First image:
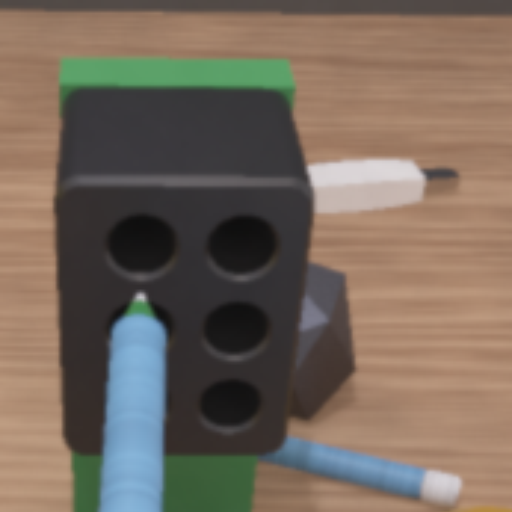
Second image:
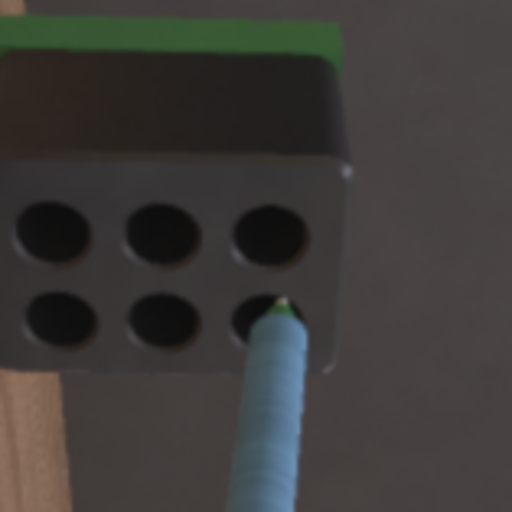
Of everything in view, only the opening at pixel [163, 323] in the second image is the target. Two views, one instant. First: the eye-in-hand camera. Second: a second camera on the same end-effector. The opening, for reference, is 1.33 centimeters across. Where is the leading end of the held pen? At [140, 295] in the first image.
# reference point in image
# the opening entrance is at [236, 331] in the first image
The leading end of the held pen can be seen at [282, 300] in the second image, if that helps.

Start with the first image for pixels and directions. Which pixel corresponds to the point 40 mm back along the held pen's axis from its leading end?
[133, 455]

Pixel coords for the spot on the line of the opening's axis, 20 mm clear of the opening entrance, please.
[244, 391]

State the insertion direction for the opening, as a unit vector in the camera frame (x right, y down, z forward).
[-0.02, -0.64, 0.77]

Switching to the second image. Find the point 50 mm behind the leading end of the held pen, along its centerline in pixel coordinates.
[261, 496]

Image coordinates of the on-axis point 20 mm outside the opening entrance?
[158, 390]

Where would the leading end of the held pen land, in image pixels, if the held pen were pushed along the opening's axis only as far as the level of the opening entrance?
[279, 237]

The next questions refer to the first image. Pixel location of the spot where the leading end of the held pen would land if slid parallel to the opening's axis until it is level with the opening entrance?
[139, 240]

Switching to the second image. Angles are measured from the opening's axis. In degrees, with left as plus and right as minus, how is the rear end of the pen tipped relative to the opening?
+5°

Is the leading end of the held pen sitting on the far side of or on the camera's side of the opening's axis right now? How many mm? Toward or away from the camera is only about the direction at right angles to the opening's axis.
Camera's side, 20.4 mm

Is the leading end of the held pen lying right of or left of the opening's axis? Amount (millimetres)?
Right, 21.5 mm

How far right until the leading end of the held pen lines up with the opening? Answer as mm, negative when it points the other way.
-21.5

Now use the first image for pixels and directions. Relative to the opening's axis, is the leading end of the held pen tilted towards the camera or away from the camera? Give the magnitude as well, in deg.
Towards, 5°

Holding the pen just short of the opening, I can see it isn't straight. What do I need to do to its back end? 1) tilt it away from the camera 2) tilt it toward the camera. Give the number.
2
